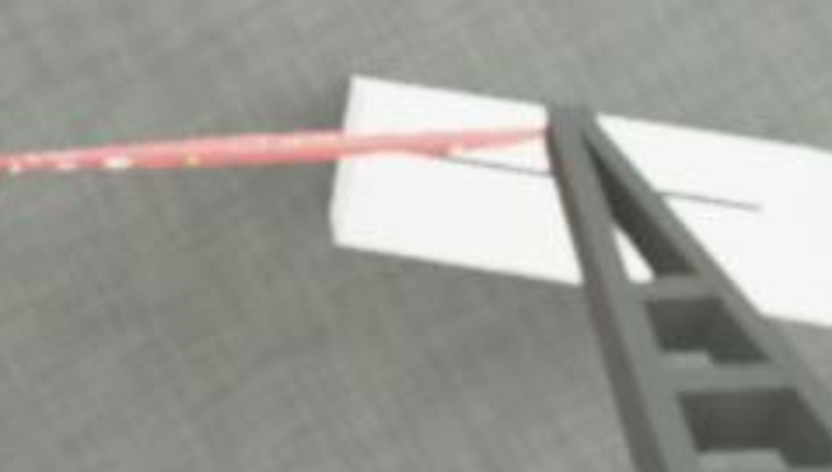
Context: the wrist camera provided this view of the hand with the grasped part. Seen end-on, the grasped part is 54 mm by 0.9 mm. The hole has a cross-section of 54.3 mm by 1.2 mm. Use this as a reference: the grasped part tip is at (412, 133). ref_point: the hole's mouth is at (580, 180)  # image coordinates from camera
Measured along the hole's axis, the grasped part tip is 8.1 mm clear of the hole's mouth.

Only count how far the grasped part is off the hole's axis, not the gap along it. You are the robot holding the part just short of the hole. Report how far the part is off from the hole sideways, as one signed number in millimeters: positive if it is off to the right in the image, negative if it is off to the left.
-26 mm
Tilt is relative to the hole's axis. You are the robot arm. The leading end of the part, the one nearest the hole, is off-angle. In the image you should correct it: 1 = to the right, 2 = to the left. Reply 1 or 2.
2
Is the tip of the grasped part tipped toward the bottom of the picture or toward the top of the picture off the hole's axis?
Down
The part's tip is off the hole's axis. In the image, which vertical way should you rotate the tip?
Up
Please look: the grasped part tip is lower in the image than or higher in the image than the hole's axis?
Higher
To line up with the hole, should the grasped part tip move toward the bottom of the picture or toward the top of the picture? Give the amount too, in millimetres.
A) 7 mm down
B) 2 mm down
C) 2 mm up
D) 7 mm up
A
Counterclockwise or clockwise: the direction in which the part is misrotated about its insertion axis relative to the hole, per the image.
counterclockwise
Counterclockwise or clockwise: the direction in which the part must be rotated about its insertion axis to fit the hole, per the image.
clockwise
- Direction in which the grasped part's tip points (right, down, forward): [0.39, -0.01, 0.92]
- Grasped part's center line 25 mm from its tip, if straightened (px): (426, 145)
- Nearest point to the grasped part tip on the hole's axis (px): (590, 185)
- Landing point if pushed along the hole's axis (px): (409, 130)
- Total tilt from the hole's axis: 17 degrees
